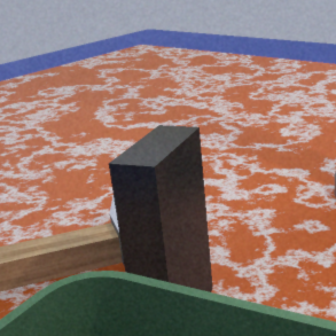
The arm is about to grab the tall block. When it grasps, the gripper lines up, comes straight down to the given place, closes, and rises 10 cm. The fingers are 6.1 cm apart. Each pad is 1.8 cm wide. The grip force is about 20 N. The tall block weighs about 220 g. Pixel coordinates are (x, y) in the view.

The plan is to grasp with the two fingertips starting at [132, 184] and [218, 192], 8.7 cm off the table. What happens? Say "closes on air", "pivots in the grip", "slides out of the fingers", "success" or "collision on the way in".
success
